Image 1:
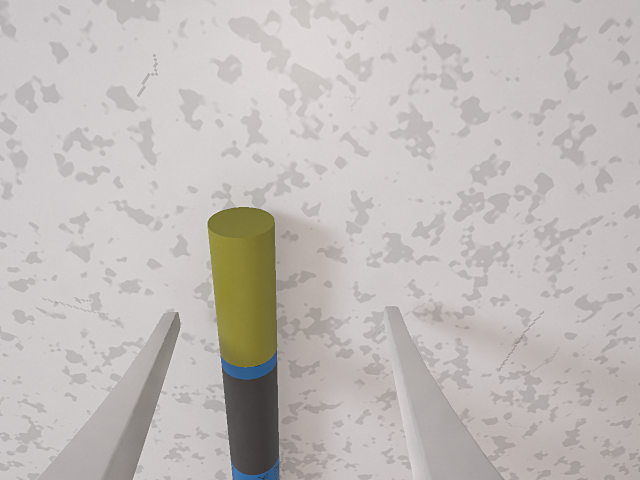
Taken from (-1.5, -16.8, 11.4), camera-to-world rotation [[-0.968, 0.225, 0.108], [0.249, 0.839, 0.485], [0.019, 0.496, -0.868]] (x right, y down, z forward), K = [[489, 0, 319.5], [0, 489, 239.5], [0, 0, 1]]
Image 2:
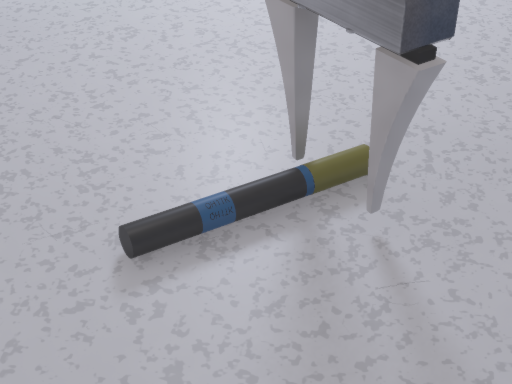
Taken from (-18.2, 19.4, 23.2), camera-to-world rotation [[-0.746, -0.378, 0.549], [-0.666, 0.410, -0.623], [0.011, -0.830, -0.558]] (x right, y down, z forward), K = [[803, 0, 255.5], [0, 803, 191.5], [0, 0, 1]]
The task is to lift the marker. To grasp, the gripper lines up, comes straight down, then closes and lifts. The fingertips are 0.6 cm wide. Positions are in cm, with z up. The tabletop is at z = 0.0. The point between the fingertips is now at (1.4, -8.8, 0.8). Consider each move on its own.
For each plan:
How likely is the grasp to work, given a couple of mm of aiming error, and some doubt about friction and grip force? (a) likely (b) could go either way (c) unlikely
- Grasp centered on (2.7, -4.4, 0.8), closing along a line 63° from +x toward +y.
c
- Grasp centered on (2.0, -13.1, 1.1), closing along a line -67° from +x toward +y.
c
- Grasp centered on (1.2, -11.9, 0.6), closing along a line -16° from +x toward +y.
b
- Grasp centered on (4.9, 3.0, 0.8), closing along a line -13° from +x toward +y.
c
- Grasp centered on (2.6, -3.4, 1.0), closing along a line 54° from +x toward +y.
c
